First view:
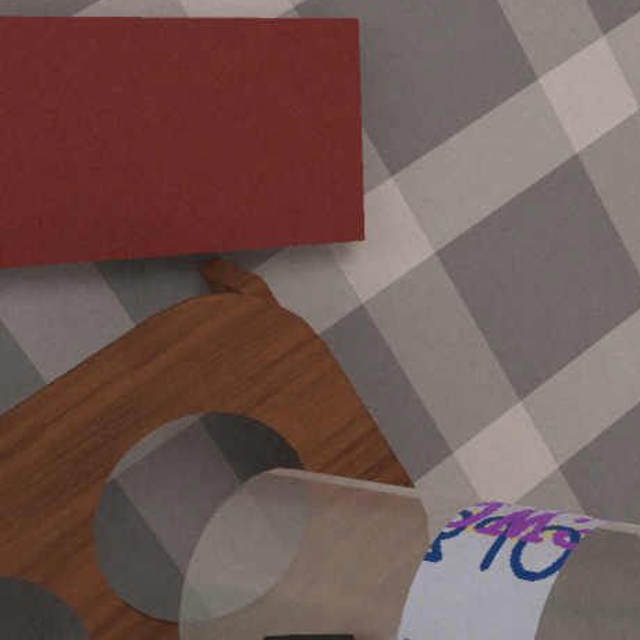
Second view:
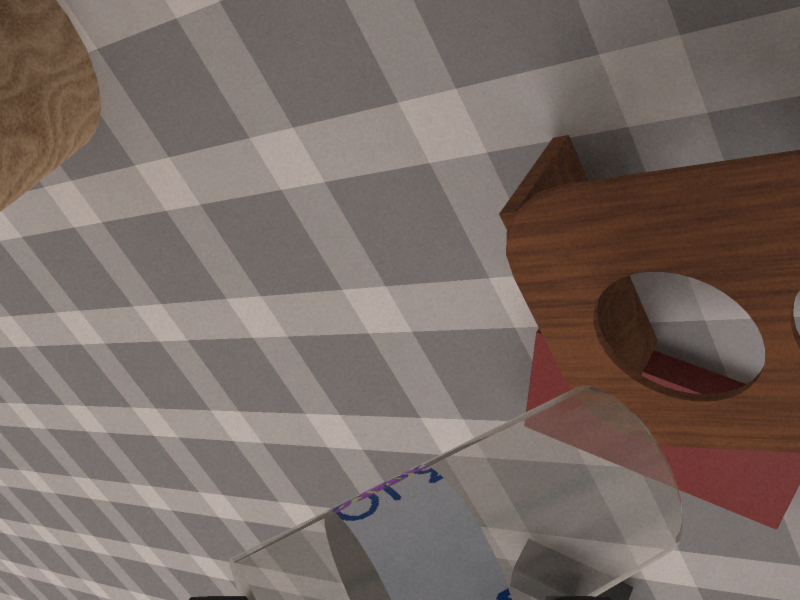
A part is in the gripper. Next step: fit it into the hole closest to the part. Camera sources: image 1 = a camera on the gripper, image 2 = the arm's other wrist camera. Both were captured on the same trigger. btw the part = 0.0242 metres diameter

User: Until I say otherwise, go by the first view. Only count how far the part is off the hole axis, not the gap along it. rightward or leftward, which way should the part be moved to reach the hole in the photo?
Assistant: rightward

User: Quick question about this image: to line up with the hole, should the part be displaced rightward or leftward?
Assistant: It should be displaced rightward.

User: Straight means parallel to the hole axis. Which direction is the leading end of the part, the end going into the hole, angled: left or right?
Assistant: left

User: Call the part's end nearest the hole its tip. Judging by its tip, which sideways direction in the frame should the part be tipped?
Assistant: Right

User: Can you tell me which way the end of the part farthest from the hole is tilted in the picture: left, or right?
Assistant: Right
